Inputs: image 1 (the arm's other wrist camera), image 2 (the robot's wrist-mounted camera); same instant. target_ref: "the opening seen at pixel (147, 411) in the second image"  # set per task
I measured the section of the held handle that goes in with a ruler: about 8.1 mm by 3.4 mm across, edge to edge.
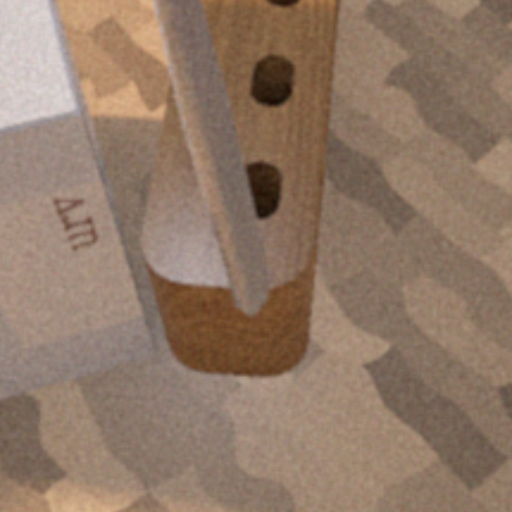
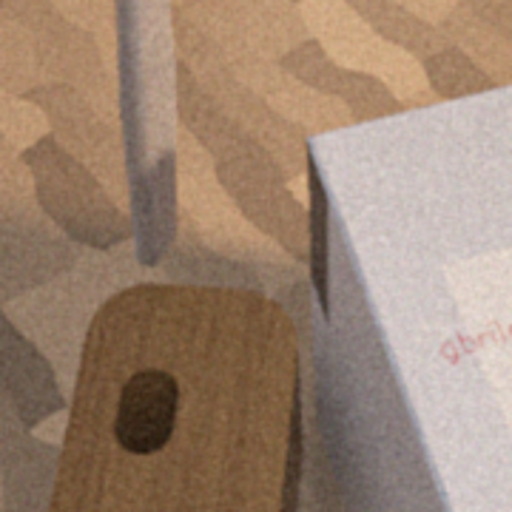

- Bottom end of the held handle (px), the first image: (256, 304)
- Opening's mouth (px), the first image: (258, 190)
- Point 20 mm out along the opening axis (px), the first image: (254, 118)
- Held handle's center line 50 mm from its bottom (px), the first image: (194, 69)
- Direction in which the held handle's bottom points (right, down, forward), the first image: [0.14, 0.56, 0.82]
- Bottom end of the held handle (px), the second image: (157, 253)
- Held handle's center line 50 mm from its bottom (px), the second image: (145, 60)
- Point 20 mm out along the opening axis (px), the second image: (122, 344)
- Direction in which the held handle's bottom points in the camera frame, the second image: [-0.11, 0.31, 0.94]
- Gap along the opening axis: 0.002 m
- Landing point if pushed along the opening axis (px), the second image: (158, 259)
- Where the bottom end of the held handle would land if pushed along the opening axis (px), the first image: (257, 309)
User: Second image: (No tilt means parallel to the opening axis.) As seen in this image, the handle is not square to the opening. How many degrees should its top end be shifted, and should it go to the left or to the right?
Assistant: 4 degrees, to the left
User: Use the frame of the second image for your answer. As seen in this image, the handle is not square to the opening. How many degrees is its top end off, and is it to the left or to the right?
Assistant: 4 degrees, to the right
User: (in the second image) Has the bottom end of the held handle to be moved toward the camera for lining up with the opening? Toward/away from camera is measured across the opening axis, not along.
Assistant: Yes
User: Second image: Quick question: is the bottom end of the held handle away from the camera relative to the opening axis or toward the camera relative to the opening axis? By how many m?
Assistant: Away, 0.023 m
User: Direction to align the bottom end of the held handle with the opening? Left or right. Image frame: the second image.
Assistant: Left
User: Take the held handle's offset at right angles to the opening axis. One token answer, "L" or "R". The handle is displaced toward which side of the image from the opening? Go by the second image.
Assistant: R
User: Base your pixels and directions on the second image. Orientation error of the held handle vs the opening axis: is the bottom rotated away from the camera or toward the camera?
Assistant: Away
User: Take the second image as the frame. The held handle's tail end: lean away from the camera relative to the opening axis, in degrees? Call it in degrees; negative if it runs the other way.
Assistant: -10
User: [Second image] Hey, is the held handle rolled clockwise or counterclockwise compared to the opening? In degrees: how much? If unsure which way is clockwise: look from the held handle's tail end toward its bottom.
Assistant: Clockwise, 25°
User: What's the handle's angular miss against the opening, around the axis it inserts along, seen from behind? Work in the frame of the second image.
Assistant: 25 degrees clockwise
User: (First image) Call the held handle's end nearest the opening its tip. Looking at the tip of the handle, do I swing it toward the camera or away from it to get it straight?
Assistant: Away
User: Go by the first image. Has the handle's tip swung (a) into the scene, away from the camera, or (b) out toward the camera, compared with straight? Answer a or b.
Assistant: b
